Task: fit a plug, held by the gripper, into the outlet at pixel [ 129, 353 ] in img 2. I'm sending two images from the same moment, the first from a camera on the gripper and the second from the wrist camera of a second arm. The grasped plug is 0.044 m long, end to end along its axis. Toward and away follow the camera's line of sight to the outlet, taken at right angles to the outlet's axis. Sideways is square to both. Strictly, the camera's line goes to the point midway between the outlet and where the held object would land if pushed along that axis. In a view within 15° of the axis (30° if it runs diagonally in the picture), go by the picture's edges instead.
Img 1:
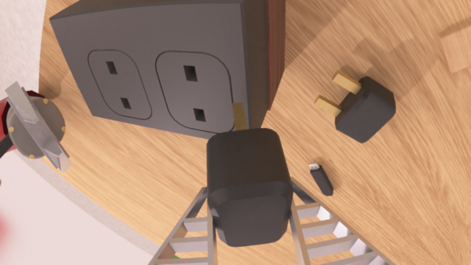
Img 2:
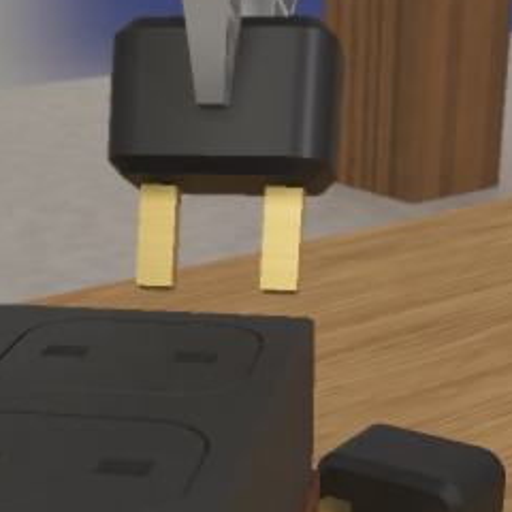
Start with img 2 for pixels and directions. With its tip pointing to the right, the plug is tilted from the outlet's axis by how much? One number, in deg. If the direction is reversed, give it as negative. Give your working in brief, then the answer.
Tip at (217, 291)
30 mm back along its center line: (227, 115)
If it were straight, that would be at (213, 112)
The difference has a component of 16.1 px to the right
At about 5.95 px/mm, that's 16.1 / 5.95 = 2.7 mm
Its rear end leans asin(2.7 / 30) = 5° that way, so its tip points to the left
Answer: -5
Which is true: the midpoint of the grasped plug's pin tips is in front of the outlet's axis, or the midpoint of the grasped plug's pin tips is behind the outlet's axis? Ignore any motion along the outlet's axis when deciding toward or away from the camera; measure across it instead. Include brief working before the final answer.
Img 2: tip at (217, 291), outlet at (129, 353)
Img 1: tip at (239, 129), outlet at (195, 95)
Let g be the gap along the axis, d the offset away from img 2's camera, and s the offset to the right in img 2
s ≈ 15.3 mm
In img 2 it looks 10.0 mm out along the axis: 0.94 g + 0.33 d - 0.01 s = 10.0
In img 1 it looks 0.6 mm out along the axis: 0.72 g - 0.54 d + 0.43 s = 0.6
Solving: g = 4.7 mm, d = 17.4 mm
Answer: behind
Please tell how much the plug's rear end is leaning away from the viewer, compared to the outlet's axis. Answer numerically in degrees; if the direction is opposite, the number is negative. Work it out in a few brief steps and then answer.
If it were straight, the plug would be seen about 73° from end-on
It's seen about 96° from end-on
Its rear end leans 96 - 73 = 23° away from the viewer, so its tip points toward the viewer
Answer: 23
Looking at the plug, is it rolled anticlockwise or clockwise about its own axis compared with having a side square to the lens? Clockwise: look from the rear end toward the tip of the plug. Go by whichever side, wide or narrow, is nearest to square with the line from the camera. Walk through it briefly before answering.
Across its tip, its midline runs from (139, 289) to (297, 294)
Square to the camera, that would run from (136, 287) to (298, 296)
So it's rolled about 12° clockwise
Answer: clockwise
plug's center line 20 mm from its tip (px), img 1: (245, 167)
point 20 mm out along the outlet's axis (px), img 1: (173, 127)
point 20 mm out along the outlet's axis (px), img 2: (122, 232)
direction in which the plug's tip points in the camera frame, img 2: [-0.05, 0.99, 0.10]
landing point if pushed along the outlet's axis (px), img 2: (217, 317)
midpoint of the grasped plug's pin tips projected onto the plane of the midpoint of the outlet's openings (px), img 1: (243, 121)
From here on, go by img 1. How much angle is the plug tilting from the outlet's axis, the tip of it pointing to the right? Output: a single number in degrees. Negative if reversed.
-20
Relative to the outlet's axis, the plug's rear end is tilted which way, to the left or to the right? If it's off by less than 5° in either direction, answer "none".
right
